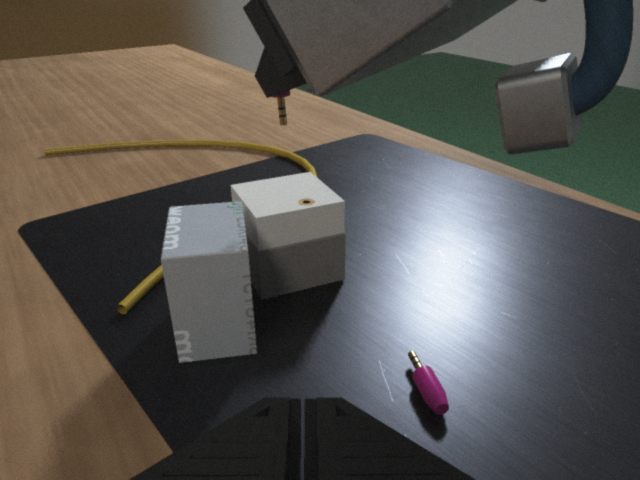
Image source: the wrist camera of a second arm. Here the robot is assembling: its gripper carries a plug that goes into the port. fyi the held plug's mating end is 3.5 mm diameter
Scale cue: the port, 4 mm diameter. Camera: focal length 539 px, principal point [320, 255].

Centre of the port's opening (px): [306, 202]
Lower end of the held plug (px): [283, 125]
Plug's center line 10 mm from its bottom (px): [281, 104]
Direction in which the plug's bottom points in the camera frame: [0.07, 0.88, 0.46]
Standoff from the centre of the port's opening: 41.1 mm
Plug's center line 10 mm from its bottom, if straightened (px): [282, 104]
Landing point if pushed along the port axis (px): [287, 203]
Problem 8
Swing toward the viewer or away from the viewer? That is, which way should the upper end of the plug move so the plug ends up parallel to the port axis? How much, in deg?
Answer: Toward, 2 degrees
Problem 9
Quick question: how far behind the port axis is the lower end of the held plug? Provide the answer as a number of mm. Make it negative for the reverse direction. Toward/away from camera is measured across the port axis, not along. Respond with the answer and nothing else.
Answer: -1.5
